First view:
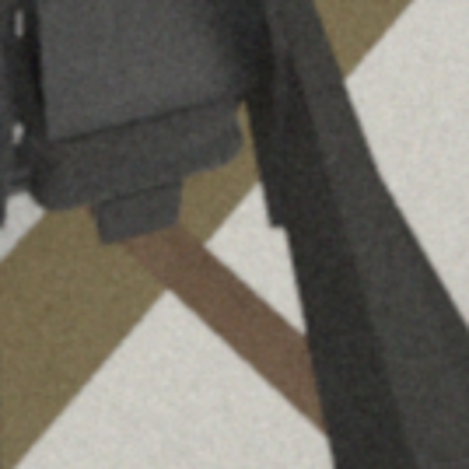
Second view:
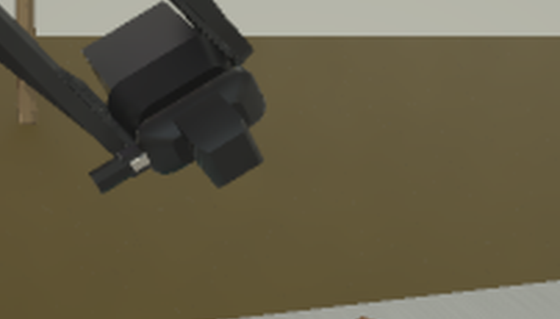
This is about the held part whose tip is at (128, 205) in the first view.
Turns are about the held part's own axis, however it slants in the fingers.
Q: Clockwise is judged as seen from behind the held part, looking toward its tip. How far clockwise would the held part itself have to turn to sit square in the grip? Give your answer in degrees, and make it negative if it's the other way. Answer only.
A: 15
